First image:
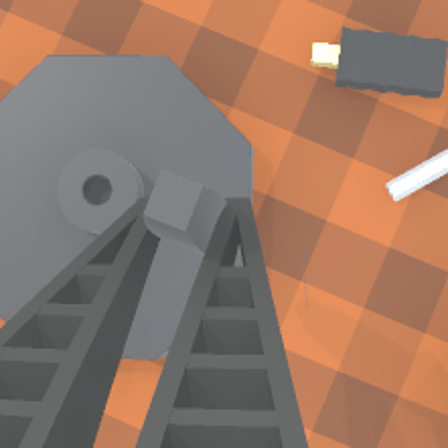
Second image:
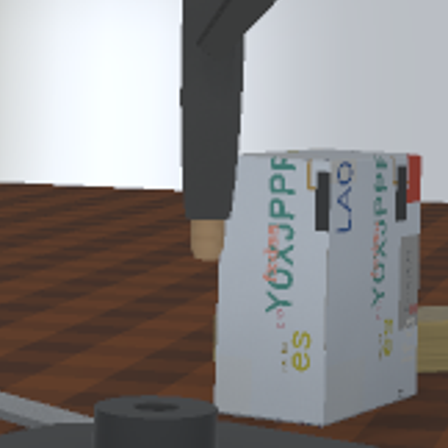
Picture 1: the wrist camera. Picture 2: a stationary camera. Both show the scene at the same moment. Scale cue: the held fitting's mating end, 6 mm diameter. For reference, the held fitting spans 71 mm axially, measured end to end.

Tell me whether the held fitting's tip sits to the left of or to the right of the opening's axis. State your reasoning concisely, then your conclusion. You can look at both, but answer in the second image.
Leading end at (207, 258), opening at (156, 406)
Gap along the axis ≈ 20.2 mm
Pushed straight in, it lands at (203, 375)
Its miss has a component of 45.5 px to the right
Scale that way ≈ 5.94 px/mm
Offset = 45.5 / 5.94 = 7.7 mm
=> right

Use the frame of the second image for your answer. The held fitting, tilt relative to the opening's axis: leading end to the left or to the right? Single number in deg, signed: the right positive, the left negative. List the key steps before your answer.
Leading end at (207, 258)
30 mm back along its center line: (211, 88)
If it were straight, that would be at (212, 88)
The difference has a component of 0.9 px to the left
At about 5.58 px/mm, that's 0.9 / 5.58 = 0.2 mm
Its rear end leans asin(0.2 / 30) = 0° that way
=> 0

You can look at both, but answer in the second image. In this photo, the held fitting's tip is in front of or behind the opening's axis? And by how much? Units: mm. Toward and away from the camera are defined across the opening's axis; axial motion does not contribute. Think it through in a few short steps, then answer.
The second image: leading end at (207, 258), opening at (156, 406)
The first image: leading end at (208, 235), opening at (96, 189)
Let g be the gap along the axis, d the offset away from the second image's camera, and s the offset to the right in the second image
s ≈ 7.7 mm
In the second image it looks 25.3 mm out along the axis: 0.98 g + 0.18 d = 25.3
In the first image it looks -25.5 mm out along the axis: 0.25 g - 0.92 d - 0.31 s = -25.5
Solving: g = 20.2 mm, d = 30.6 mm
=> 30.6 mm behind

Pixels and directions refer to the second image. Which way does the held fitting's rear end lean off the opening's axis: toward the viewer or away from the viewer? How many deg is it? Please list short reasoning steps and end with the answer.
If it were straight, the held fitting would be seen about 84° from end-on
It's seen about 86° from end-on
Its rear end leans 86 - 84 = 2° away from the viewer, so its leading end points toward the viewer
=> 2 deg away

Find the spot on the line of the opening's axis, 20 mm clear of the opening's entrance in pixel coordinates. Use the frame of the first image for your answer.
(76, 178)

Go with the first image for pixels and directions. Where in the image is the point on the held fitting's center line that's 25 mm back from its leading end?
(199, 226)

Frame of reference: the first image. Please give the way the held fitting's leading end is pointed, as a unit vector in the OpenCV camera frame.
[-0.12, 0.12, 0.98]

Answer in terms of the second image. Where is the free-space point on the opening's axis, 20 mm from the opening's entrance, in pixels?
(160, 279)

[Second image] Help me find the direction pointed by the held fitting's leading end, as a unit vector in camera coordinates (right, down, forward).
[-0.02, 0.99, -0.13]

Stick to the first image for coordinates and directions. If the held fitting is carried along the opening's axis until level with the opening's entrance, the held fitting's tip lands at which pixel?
(218, 242)
